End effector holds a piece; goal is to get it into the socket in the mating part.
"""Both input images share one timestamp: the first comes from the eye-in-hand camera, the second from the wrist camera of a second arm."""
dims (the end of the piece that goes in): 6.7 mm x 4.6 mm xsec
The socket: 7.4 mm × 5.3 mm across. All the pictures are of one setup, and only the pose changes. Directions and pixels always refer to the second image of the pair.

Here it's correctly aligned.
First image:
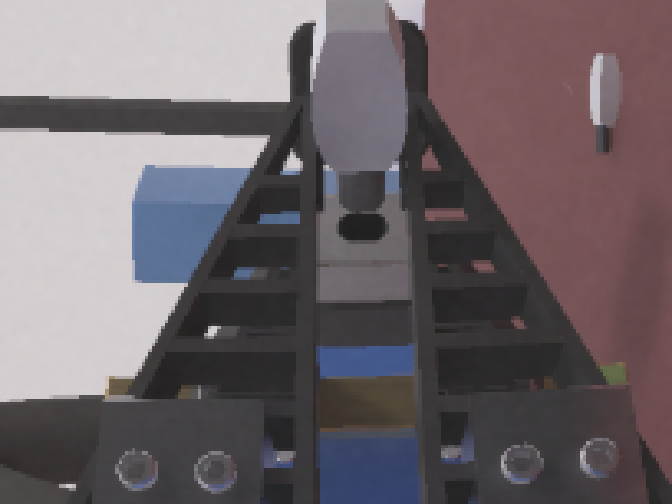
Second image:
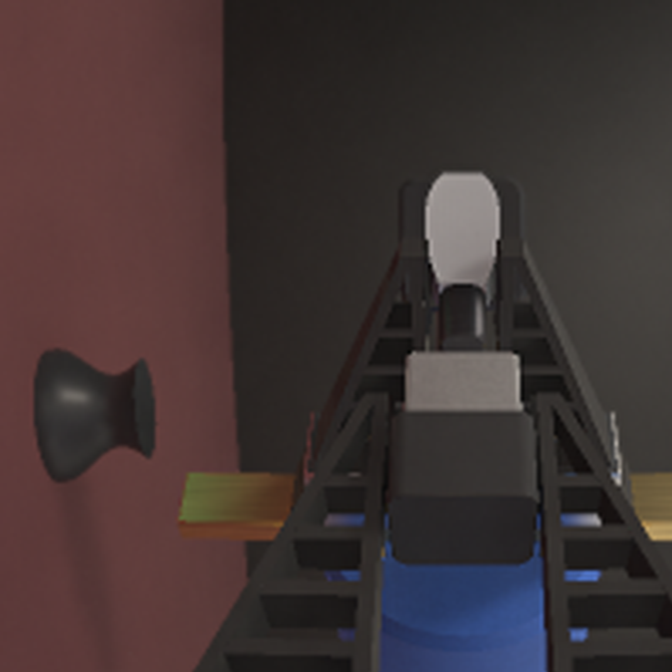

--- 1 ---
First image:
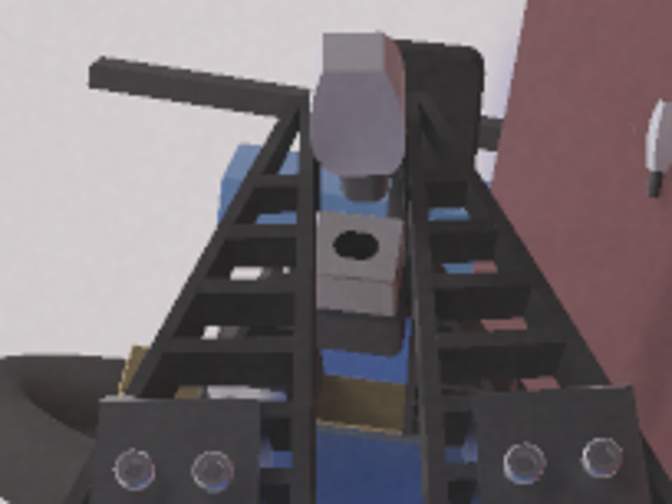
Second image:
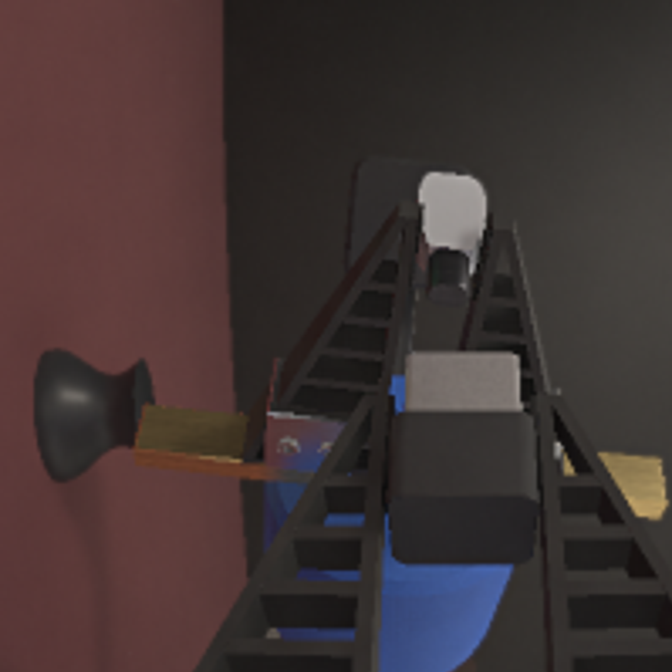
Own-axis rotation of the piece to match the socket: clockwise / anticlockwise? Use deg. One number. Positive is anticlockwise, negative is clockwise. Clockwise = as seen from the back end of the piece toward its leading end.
-8
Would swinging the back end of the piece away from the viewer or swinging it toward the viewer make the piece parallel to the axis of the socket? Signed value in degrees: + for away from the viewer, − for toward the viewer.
-10
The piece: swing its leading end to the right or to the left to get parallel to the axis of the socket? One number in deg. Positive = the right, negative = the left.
0
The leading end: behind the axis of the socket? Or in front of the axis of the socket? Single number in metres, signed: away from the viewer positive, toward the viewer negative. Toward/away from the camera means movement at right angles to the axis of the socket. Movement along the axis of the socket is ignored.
0.003
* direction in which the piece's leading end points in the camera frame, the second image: [0.00, 0.64, -0.76]
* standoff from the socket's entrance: 0.020 m

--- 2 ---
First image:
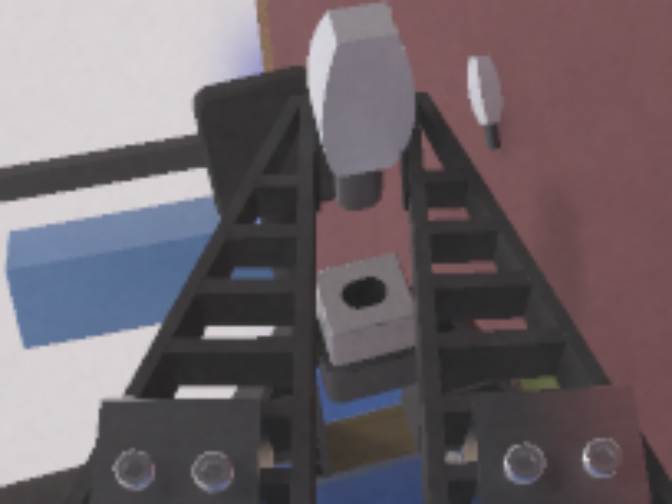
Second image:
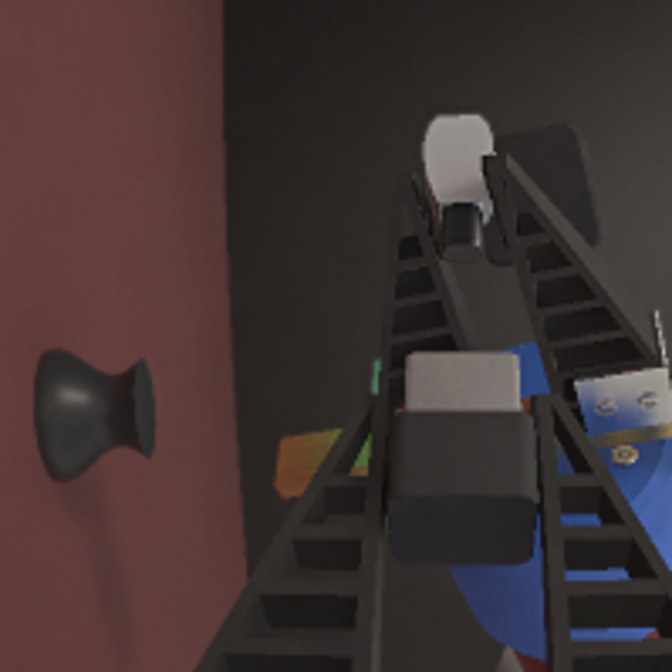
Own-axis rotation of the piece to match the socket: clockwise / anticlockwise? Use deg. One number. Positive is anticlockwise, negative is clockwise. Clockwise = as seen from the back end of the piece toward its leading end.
3
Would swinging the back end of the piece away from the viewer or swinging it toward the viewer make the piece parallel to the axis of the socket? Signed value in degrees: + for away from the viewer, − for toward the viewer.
-2
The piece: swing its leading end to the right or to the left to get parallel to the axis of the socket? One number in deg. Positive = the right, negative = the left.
-1
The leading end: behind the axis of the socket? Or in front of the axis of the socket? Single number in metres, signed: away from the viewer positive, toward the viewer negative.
-0.002
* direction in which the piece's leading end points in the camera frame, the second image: [0.02, 0.74, -0.67]
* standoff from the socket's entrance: 0.024 m

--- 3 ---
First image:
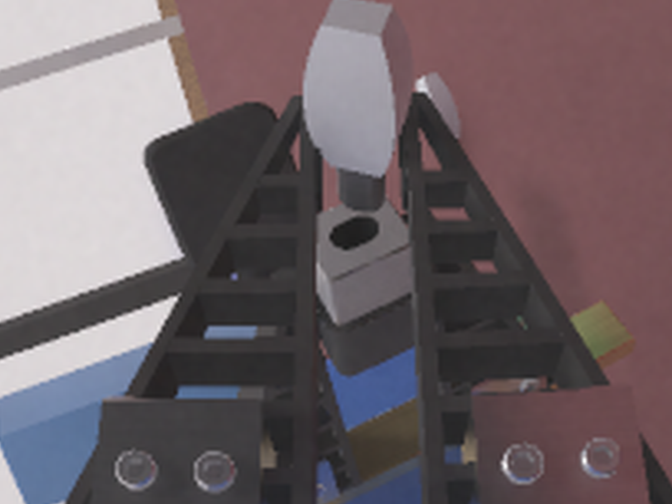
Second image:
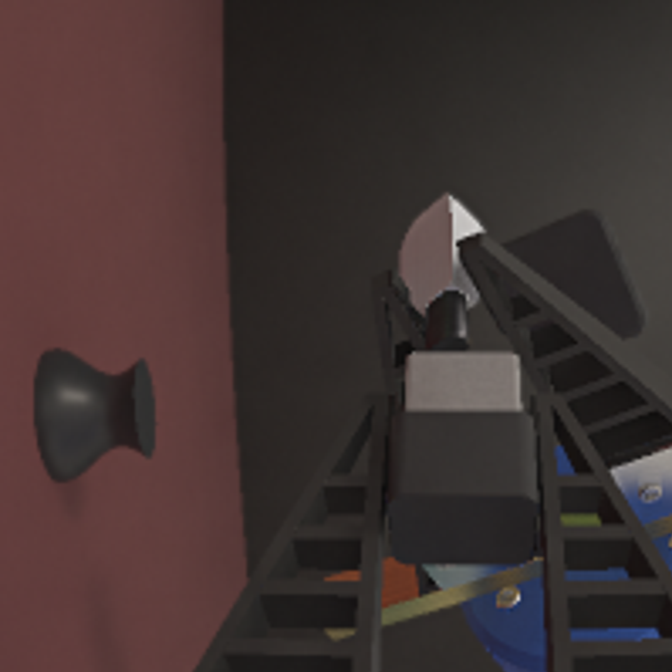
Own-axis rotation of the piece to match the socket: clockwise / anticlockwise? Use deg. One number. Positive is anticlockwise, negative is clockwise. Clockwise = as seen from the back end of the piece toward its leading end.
43
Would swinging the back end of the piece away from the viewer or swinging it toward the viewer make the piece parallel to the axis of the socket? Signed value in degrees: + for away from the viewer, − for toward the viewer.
-8
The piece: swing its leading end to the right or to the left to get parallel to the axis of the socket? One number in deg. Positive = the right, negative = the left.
-2
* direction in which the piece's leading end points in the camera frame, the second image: [0.04, 0.68, -0.73]
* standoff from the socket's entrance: 0.006 m

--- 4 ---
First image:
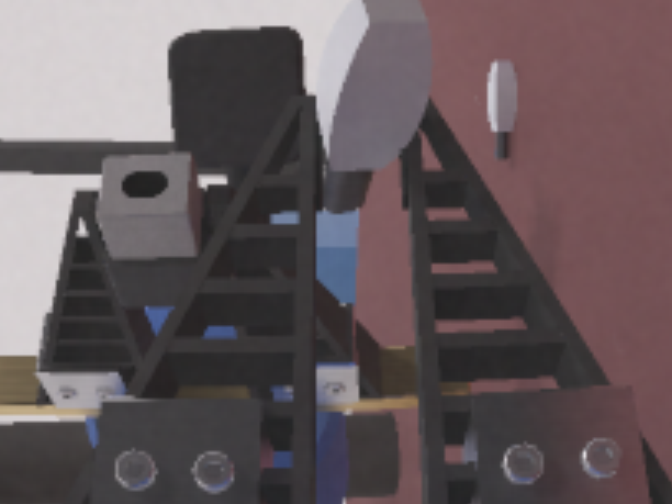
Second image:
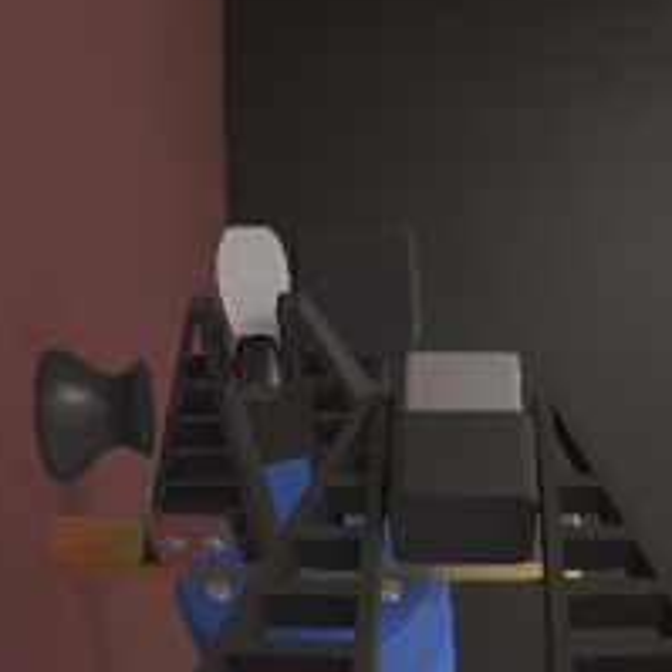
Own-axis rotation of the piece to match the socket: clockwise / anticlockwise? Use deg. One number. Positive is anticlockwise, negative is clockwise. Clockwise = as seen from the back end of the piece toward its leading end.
-10
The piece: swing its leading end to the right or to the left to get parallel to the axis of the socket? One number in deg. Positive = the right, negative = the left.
-11
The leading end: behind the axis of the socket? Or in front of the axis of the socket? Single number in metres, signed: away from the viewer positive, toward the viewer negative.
0.015
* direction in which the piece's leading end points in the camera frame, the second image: [0.20, 0.76, -0.62]
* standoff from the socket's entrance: 0.008 m

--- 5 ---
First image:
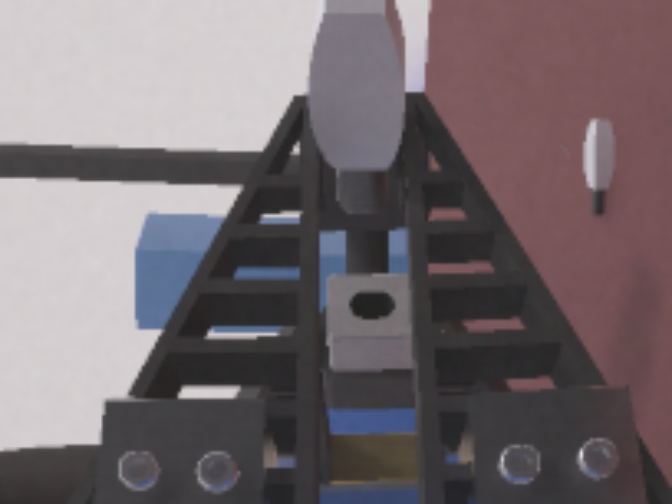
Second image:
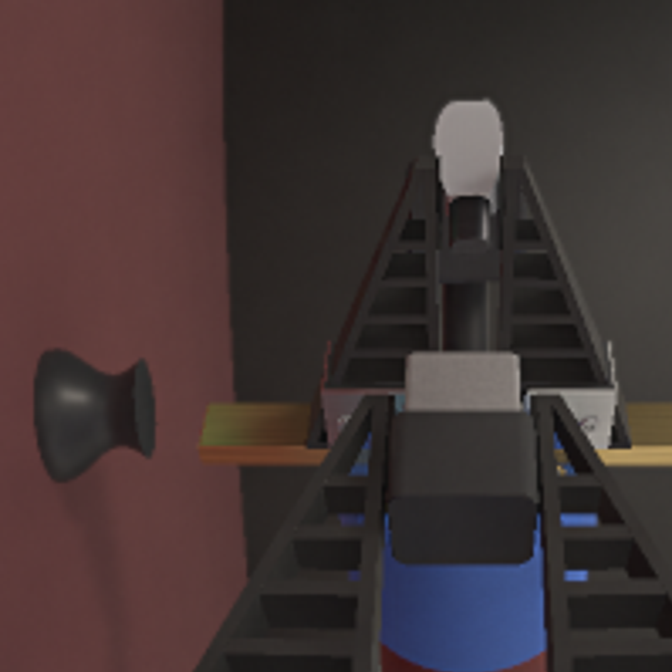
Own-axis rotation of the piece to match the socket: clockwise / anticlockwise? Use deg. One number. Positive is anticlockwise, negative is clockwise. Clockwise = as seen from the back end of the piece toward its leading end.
4
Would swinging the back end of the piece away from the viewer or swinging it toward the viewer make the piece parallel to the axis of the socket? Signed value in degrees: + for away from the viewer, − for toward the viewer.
2
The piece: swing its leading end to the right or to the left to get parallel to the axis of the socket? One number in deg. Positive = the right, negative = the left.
0
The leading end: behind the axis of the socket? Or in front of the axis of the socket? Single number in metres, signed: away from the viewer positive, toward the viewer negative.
0.001
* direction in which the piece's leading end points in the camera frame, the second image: [-0.01, 0.80, -0.60]
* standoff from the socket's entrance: 0.029 m
